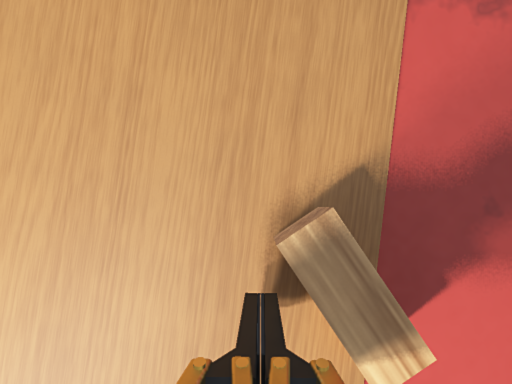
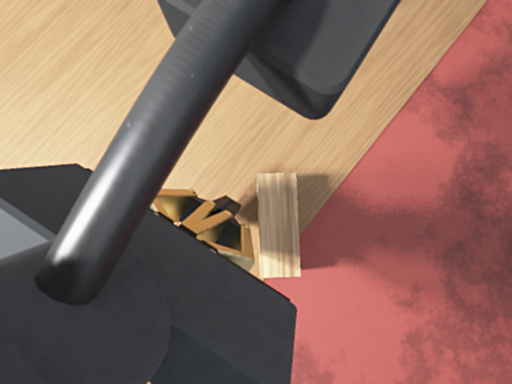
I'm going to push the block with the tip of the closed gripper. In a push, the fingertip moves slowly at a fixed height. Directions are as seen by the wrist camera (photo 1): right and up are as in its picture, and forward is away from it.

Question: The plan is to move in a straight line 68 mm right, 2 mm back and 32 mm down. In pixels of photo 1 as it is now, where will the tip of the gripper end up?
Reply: (399, 376)

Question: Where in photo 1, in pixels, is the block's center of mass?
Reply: (344, 290)

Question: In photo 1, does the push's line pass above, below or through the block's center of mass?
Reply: Below it

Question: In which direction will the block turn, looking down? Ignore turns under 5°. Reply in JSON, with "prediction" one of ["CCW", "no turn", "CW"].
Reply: {"prediction": "CCW"}
